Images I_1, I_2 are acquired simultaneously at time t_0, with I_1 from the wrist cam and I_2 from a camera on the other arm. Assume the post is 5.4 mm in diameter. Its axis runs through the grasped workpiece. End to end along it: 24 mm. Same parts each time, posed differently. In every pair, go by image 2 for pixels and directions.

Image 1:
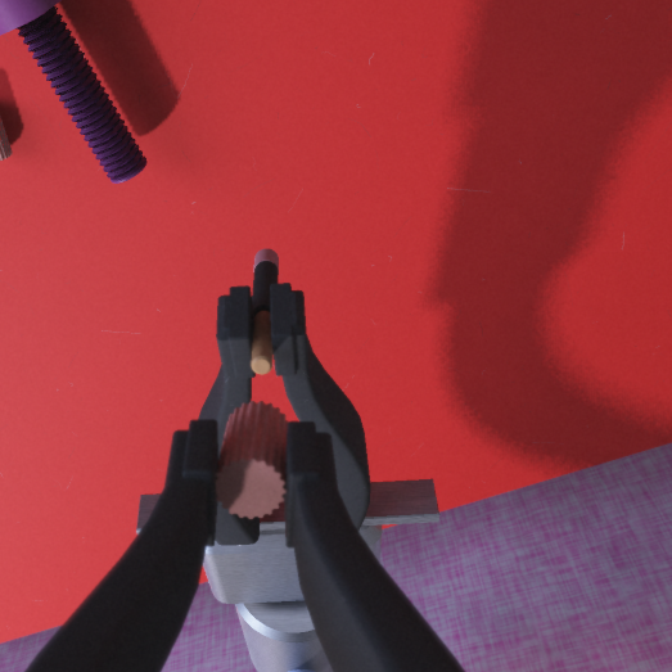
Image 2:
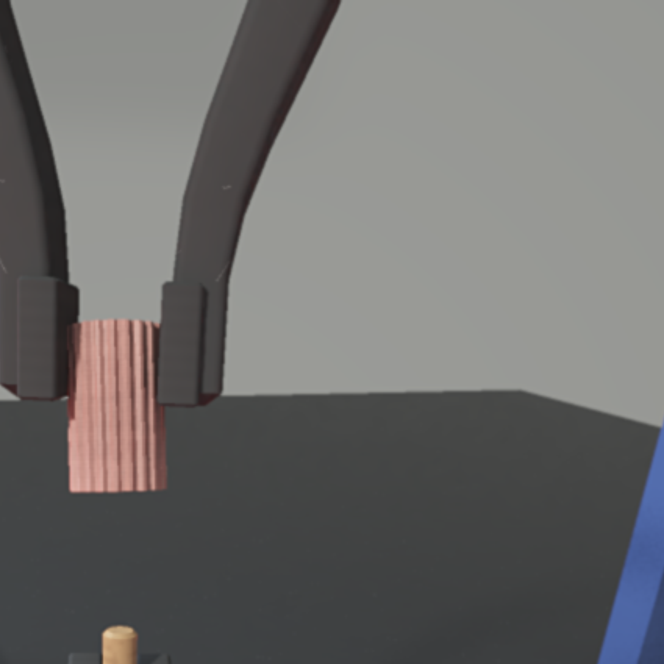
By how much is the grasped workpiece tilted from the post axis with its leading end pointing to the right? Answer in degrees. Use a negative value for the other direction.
2.3

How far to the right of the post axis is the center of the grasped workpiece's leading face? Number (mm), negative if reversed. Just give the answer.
-1

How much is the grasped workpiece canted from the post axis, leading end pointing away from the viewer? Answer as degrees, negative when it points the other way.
-5.3

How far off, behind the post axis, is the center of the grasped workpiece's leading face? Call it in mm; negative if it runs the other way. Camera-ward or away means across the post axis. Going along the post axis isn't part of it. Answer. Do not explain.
-3
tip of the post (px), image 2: (120, 630)

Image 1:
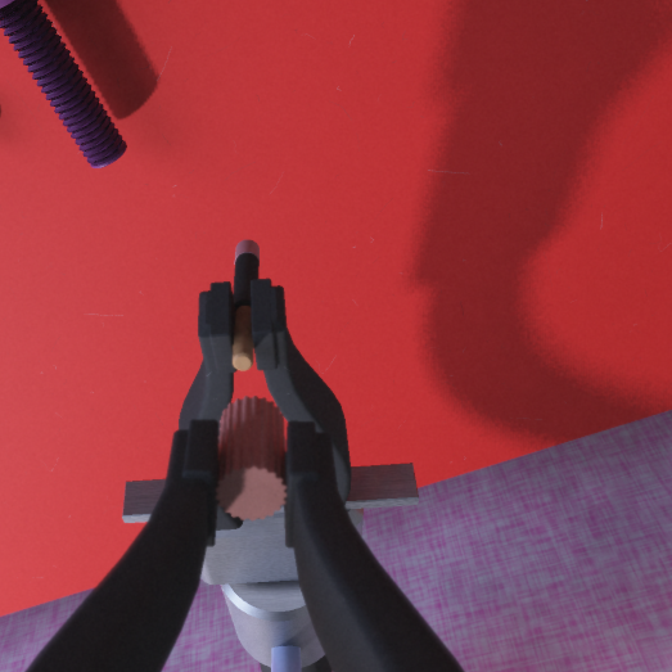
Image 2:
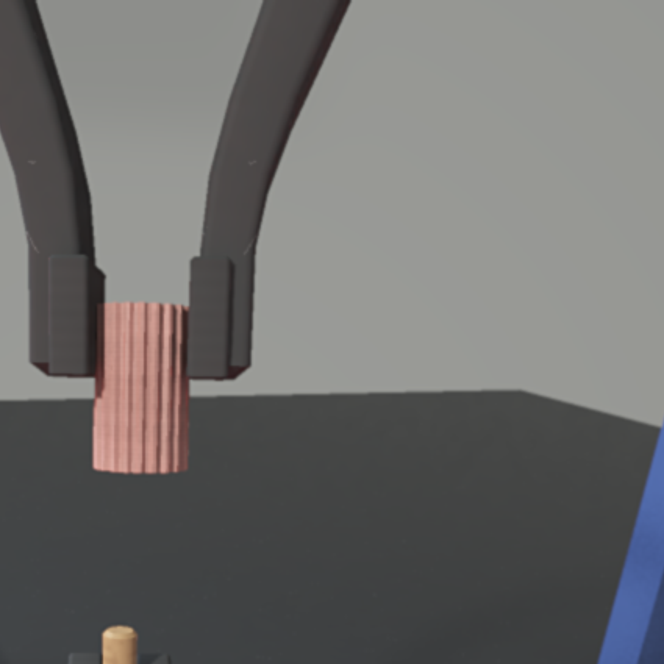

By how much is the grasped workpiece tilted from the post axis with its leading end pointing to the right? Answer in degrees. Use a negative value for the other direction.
0.0

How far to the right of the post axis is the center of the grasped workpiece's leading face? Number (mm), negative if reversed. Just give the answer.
3

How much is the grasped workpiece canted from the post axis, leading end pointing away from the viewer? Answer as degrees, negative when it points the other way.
0.0

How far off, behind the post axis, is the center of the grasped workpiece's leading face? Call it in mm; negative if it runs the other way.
1
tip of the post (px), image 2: (120, 630)

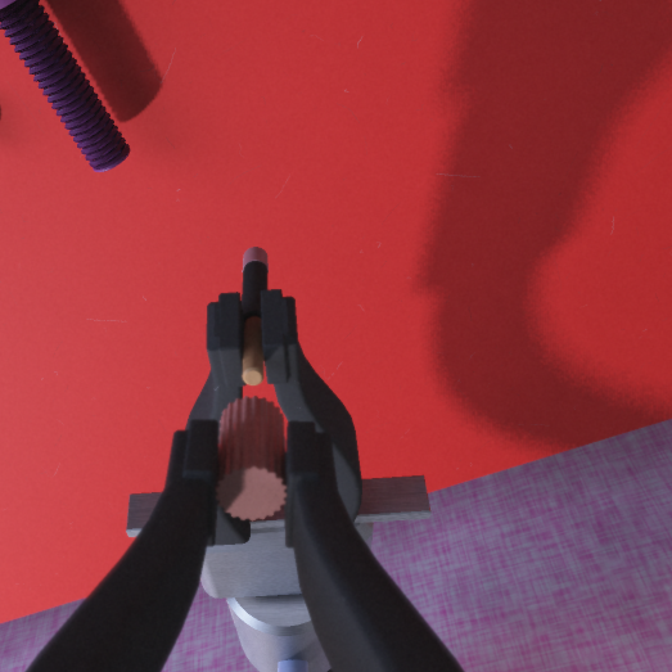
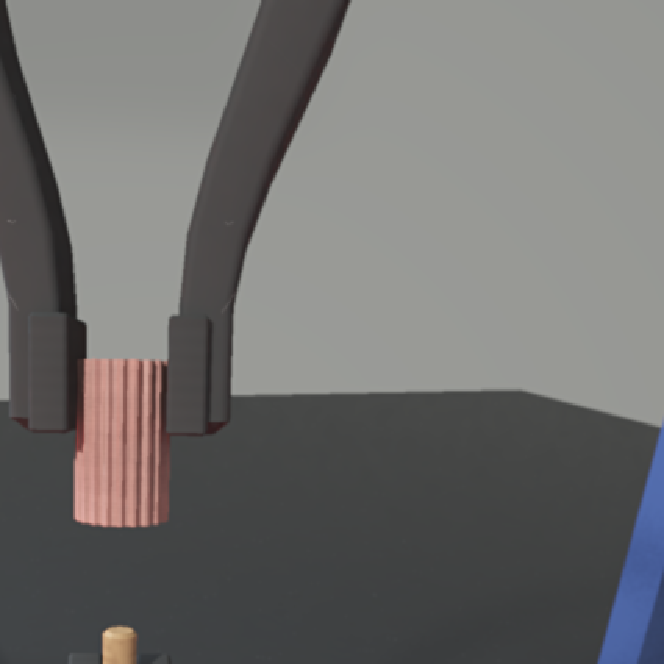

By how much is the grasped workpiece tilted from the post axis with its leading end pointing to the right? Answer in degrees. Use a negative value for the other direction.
0.0

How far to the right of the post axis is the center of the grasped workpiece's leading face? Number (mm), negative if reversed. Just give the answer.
0

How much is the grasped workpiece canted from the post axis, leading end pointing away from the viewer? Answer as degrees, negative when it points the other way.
0.0

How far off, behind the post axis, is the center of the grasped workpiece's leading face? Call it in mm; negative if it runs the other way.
0
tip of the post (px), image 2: (120, 630)

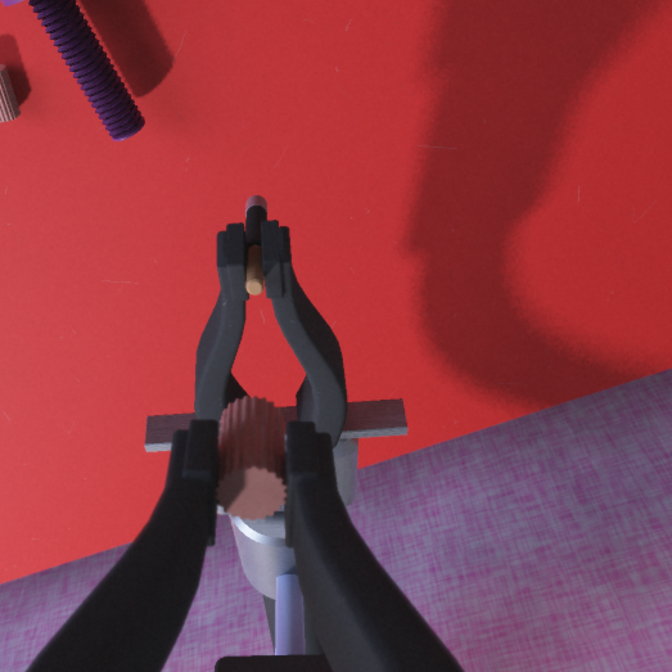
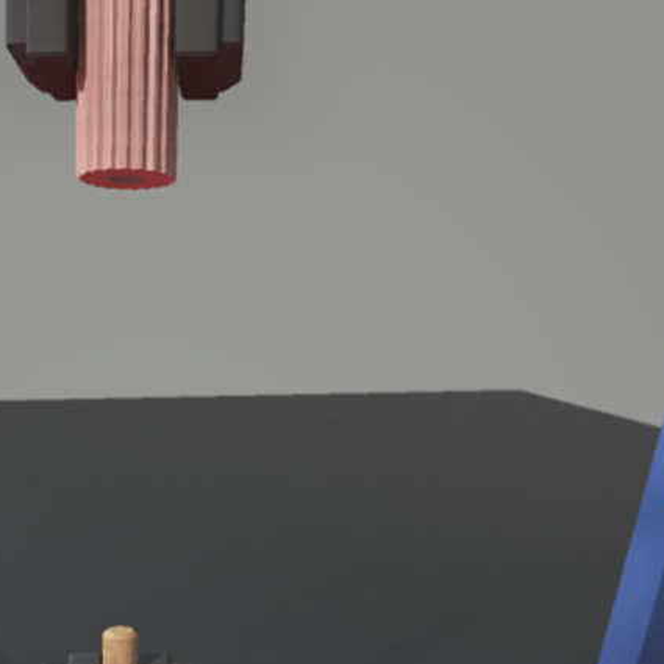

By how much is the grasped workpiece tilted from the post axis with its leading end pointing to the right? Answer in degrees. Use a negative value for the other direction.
0.0

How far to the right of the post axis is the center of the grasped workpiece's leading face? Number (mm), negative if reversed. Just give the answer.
0

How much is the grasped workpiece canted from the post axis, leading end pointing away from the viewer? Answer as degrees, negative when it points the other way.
0.0

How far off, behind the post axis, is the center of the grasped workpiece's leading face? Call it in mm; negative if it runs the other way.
0
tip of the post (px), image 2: (120, 630)

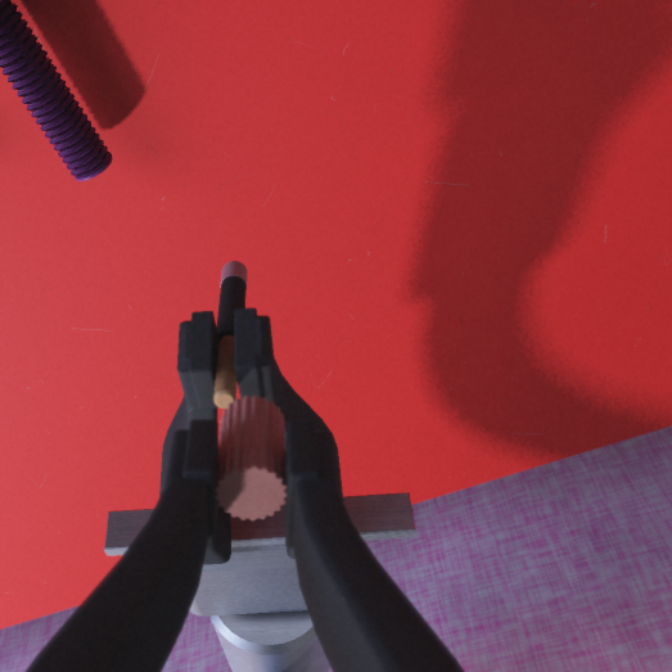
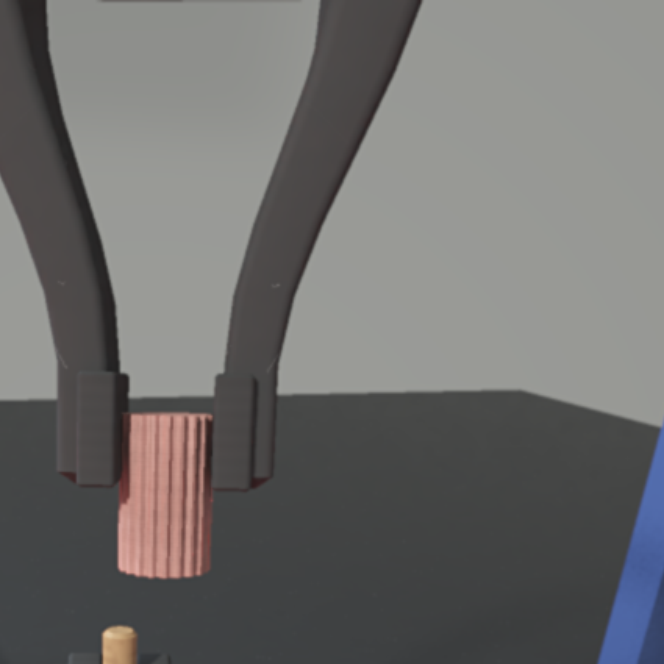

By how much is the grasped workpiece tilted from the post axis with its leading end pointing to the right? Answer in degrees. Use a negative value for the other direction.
0.0

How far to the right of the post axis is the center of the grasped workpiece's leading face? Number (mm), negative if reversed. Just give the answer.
7

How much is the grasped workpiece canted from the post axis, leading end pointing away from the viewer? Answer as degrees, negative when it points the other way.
0.0

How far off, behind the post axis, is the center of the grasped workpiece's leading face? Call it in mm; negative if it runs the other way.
1
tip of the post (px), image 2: (120, 630)

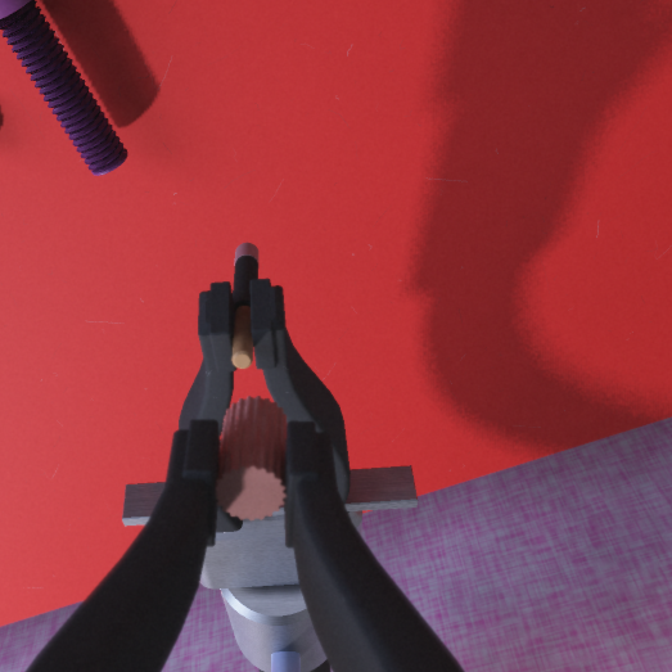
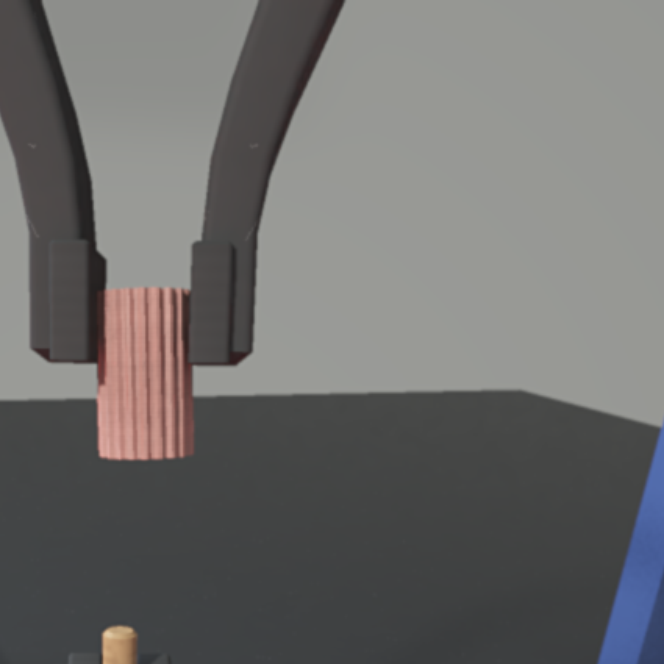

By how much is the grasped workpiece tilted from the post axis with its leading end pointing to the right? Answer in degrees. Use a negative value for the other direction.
2.4

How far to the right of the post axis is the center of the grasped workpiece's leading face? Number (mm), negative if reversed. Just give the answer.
4

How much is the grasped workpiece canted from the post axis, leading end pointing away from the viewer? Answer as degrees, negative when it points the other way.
0.7

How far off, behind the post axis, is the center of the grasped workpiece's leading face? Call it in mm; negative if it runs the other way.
1
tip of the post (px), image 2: (120, 630)
